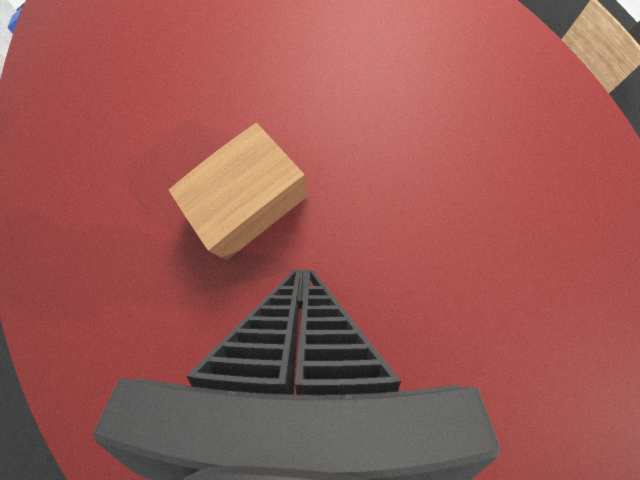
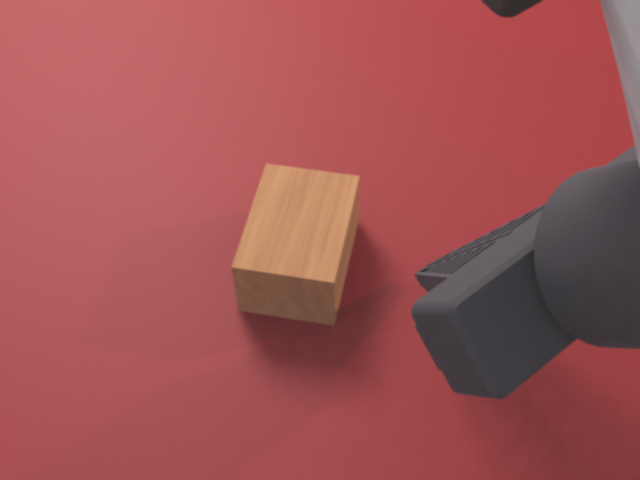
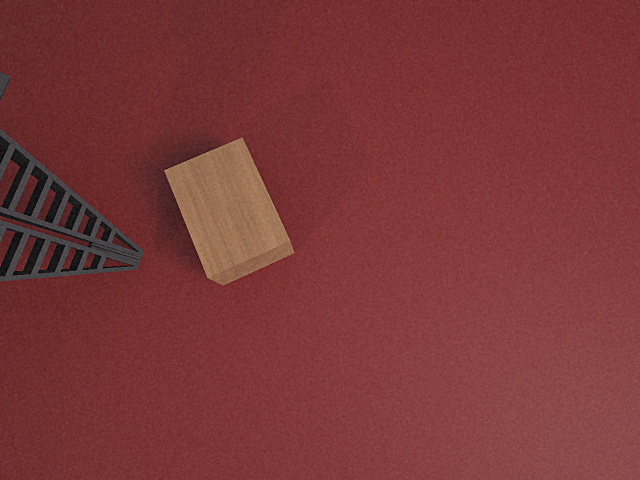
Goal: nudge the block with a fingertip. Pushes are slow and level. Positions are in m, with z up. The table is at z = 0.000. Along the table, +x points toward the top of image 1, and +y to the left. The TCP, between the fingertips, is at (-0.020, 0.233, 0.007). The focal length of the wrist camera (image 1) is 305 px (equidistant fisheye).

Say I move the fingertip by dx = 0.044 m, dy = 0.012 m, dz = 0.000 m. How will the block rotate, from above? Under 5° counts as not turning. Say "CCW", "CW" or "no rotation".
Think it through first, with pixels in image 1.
The push goes from (303, 273) to (283, 194).
In image 1, it goes mostly up.
The center of mass is at (239, 192). Projected to the push's height, it's at (243, 197).
The push's line passes right of the center of mass.
Pushing up, right of the center of mass, turns it counterclockwise.
Answer: CCW
